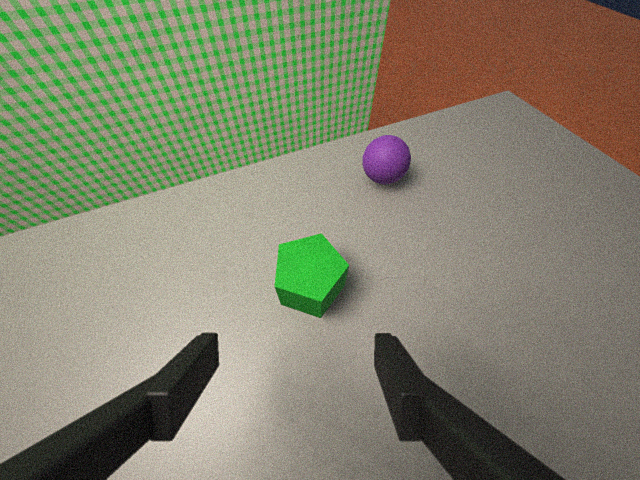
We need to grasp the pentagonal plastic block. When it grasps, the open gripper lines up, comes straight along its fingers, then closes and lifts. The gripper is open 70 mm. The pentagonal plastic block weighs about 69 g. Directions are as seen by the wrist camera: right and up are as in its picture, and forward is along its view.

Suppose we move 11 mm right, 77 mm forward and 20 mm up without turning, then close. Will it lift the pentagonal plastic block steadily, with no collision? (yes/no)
yes

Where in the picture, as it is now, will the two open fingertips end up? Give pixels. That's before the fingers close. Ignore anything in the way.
(272, 279) and (367, 279)

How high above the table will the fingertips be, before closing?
28 mm

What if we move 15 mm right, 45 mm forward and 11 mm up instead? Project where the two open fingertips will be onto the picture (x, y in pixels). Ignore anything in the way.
(271, 301) and (384, 301)

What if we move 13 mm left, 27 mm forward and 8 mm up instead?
(213, 314) and (340, 315)
